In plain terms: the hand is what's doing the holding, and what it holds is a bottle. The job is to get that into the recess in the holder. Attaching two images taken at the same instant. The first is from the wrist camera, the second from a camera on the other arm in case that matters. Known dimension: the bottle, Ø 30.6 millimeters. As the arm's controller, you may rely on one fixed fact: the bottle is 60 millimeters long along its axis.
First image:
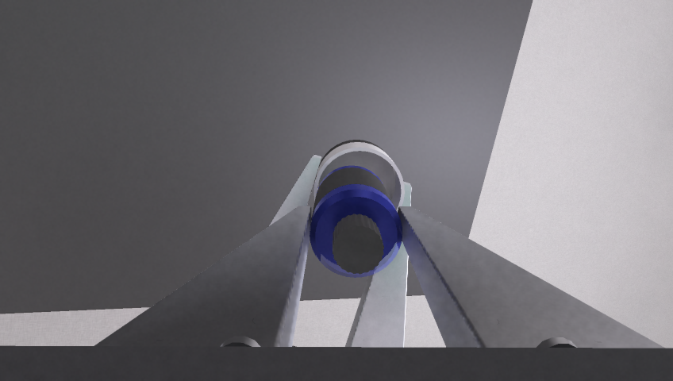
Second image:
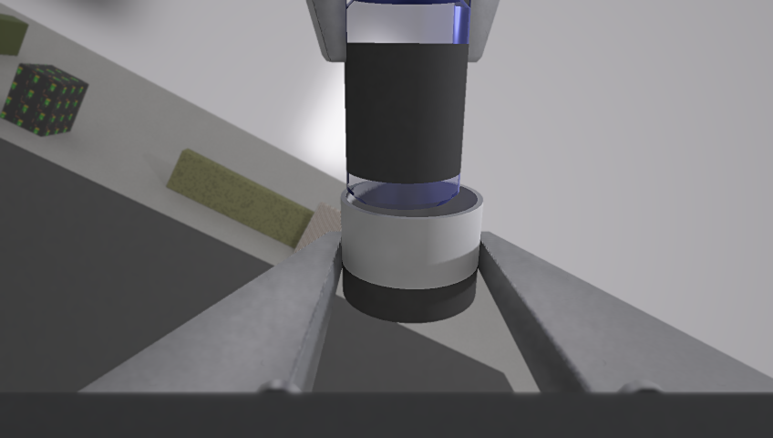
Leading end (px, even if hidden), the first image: (351, 199)
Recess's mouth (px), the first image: (359, 192)
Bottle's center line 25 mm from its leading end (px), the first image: (353, 215)
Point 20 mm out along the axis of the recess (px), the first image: (361, 204)
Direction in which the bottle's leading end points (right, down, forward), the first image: [0.00, -0.23, 0.97]
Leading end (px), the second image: (402, 194)
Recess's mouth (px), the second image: (411, 195)
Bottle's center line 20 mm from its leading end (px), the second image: (404, 120)
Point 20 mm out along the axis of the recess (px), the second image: (413, 123)
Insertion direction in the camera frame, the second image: [-0.01, 0.94, 0.34]
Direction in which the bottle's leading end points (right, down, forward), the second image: [-0.01, 0.94, 0.34]
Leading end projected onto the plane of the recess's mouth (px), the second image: (402, 199)
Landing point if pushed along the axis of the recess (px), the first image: (351, 198)
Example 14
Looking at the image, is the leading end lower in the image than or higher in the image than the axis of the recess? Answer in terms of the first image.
Lower
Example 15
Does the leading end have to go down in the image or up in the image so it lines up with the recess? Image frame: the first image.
Up
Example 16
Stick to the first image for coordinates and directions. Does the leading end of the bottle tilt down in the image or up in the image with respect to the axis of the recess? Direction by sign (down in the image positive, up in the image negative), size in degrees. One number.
0
